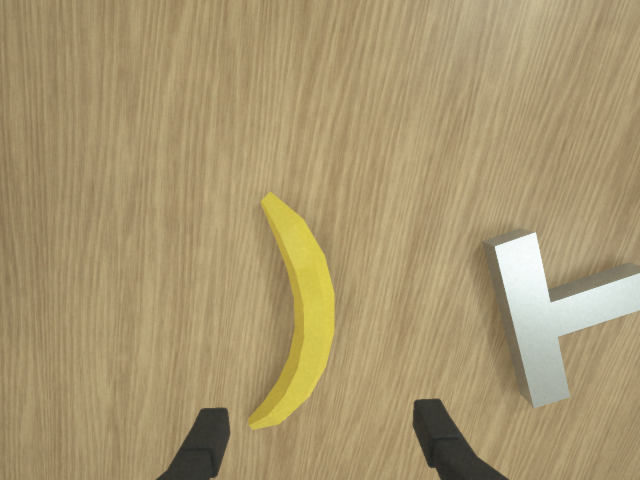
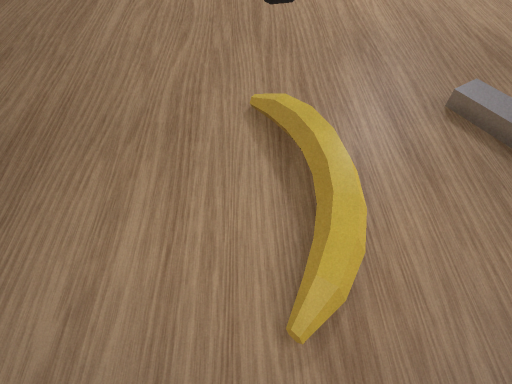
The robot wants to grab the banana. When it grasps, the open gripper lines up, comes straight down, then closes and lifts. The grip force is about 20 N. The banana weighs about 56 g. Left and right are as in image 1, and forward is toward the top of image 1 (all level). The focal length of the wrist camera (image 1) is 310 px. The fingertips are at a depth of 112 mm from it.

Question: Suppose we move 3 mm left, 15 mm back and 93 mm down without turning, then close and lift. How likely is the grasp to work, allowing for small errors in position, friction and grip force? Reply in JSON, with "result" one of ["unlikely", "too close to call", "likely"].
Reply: {"result": "likely"}

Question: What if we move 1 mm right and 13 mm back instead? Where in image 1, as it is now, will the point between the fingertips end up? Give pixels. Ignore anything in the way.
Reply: (323, 447)

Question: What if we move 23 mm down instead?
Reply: (320, 375)
